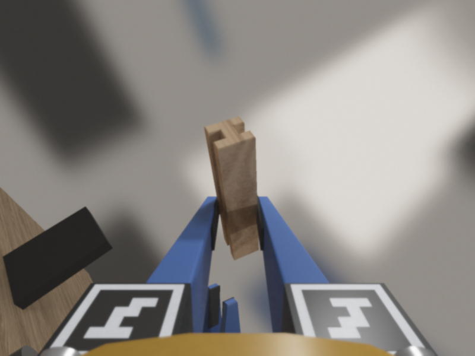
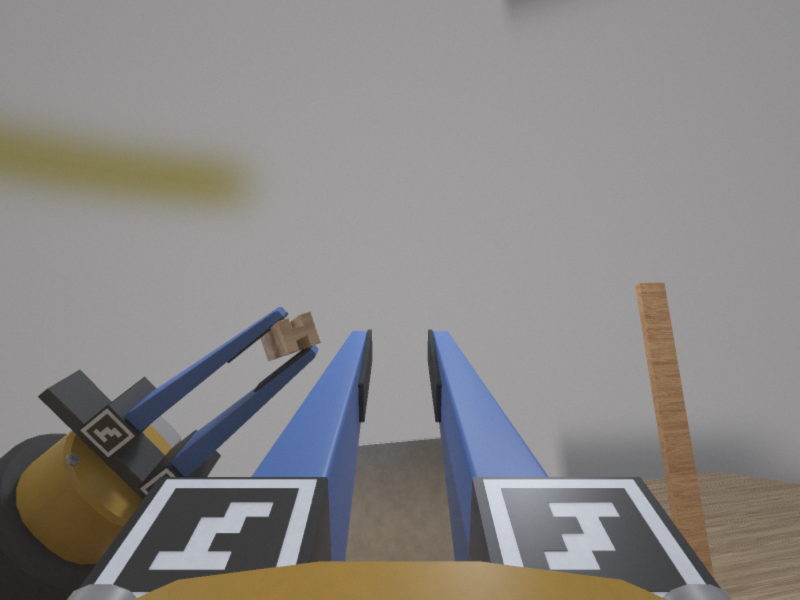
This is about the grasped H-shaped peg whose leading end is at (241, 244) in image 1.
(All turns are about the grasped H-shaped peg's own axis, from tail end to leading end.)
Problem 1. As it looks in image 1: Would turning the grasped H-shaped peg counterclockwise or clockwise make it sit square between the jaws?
Clockwise
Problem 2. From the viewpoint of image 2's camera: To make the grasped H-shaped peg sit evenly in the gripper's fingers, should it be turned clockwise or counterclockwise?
Counterclockwise
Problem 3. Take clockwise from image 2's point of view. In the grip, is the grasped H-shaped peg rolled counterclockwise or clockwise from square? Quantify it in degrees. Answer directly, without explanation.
Clockwise, 23.3°
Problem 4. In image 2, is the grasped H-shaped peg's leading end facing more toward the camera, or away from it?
Toward
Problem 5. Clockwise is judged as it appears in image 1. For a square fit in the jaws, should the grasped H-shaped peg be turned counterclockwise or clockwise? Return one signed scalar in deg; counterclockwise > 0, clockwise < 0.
-23.3
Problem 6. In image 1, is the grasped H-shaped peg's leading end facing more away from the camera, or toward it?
Away
